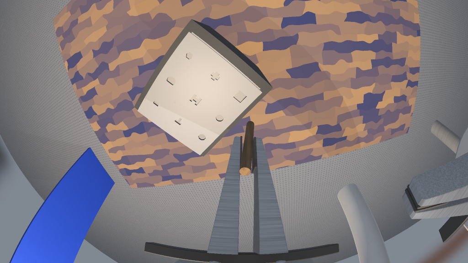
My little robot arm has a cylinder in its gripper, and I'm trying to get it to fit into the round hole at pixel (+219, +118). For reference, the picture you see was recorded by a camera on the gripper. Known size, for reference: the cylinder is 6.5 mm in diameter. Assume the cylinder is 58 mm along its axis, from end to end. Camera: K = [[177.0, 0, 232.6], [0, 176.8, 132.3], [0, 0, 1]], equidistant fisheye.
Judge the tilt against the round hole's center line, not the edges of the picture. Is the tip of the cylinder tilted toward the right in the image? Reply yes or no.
yes
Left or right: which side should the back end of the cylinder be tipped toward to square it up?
Right
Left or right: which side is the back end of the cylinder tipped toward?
Left
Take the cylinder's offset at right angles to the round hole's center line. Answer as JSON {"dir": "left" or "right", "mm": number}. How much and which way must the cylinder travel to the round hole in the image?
{"dir": "left", "mm": 28}
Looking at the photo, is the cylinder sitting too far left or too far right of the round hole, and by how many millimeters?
Too far right, 28 mm
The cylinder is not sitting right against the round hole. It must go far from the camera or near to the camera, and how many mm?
Far from the camera, by 7 mm.
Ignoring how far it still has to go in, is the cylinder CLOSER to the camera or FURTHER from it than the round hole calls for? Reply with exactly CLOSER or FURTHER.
CLOSER
